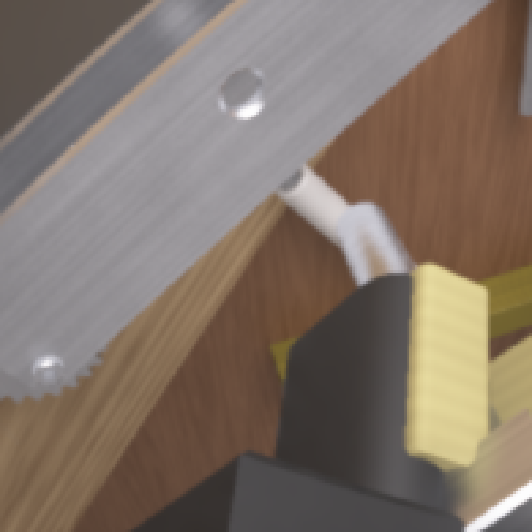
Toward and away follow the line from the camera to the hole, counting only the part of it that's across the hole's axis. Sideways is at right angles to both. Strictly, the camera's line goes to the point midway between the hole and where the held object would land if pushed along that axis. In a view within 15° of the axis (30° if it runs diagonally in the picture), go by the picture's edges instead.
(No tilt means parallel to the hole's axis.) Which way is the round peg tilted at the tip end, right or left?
Right
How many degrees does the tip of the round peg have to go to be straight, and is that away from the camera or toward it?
20°, toward the camera
